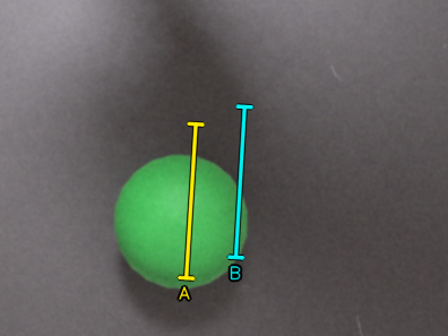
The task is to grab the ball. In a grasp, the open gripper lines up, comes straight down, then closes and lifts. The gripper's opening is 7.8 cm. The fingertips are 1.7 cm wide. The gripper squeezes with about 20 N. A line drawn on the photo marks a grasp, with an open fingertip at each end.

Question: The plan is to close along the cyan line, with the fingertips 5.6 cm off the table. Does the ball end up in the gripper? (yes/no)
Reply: no
